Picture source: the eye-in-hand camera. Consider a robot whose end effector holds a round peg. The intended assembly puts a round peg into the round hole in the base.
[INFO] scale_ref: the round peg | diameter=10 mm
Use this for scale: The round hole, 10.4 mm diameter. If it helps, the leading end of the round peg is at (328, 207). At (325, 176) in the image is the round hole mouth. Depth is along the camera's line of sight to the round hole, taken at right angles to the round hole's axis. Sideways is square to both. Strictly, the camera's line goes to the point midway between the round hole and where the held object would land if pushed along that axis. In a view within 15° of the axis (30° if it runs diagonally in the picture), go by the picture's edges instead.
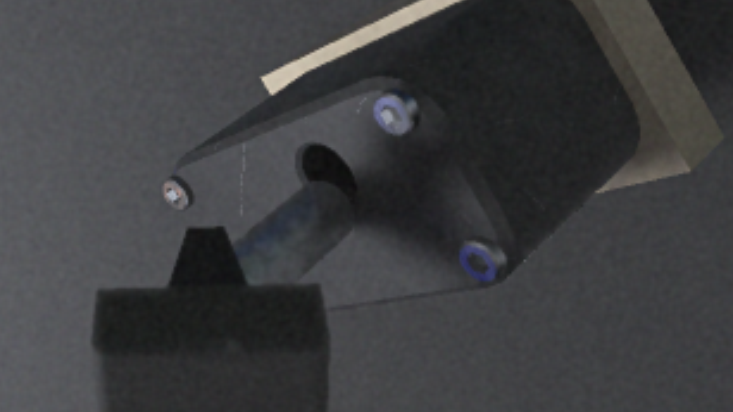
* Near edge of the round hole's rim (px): (342, 163)
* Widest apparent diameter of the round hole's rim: 69 px
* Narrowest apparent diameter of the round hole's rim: 42 px
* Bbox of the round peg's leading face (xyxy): [305, 183, 352, 231]
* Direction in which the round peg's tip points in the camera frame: [0.63, -0.41, 0.66]
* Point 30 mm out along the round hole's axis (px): (189, 280)
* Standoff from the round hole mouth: 2.1 mm
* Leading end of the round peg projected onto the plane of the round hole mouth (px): (337, 200)
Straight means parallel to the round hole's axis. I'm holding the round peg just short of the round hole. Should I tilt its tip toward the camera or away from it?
Toward the camera.
